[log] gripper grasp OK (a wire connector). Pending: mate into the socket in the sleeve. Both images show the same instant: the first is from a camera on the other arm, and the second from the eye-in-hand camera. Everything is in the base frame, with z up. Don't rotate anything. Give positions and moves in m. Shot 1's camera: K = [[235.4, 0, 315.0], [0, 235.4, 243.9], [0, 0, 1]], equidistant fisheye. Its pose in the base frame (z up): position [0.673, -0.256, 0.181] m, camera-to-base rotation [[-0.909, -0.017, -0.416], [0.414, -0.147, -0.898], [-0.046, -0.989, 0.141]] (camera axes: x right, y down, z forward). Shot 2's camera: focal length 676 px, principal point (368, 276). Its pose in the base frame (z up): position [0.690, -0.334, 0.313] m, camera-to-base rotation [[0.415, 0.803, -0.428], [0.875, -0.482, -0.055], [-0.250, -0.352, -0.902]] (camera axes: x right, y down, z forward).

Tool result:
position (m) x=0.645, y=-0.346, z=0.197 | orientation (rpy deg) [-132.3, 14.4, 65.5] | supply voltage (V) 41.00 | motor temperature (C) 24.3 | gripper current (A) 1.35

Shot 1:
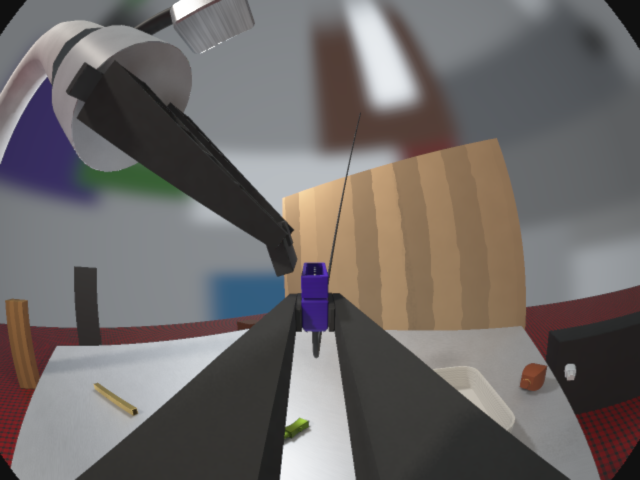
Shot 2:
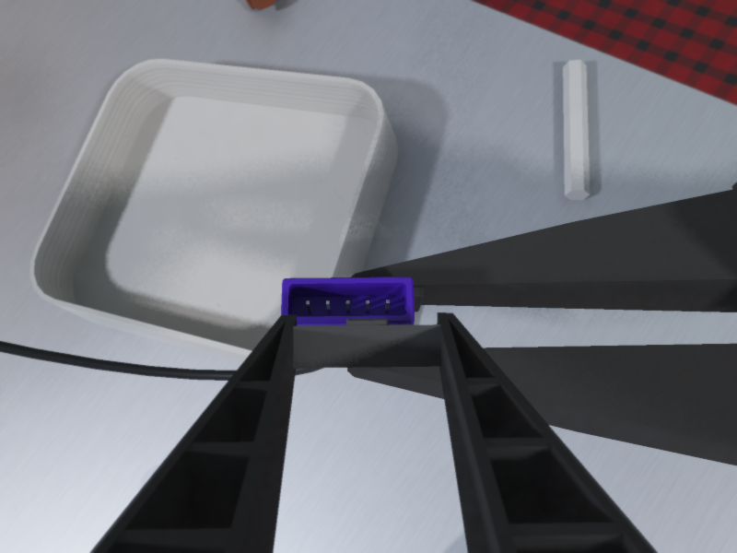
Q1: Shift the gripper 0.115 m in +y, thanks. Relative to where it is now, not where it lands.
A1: x=0.000, y=0.115, z=0.000
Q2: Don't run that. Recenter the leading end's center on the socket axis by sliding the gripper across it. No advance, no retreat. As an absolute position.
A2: x=0.634, y=-0.345, z=0.198
